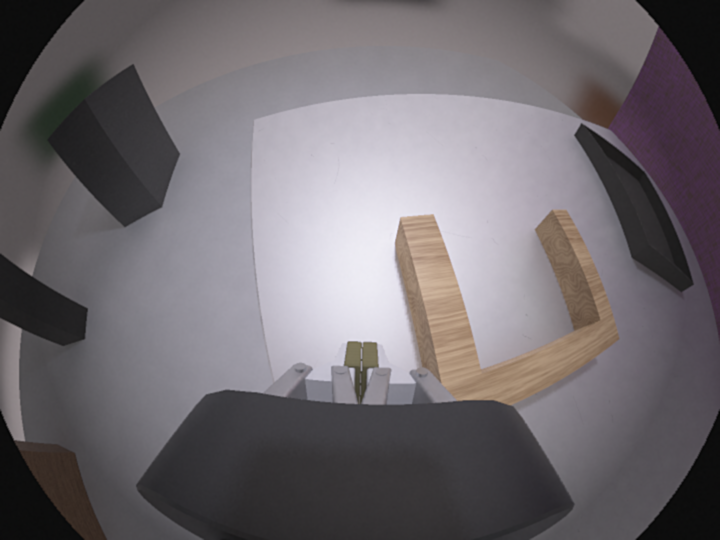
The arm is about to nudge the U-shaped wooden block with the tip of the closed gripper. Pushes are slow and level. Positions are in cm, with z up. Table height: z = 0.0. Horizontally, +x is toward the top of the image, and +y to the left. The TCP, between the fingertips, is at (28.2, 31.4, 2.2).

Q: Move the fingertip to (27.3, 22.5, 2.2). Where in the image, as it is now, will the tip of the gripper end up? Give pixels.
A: (521, 365)

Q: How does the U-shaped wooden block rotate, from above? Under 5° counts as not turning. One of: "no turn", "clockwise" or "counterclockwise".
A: counterclockwise
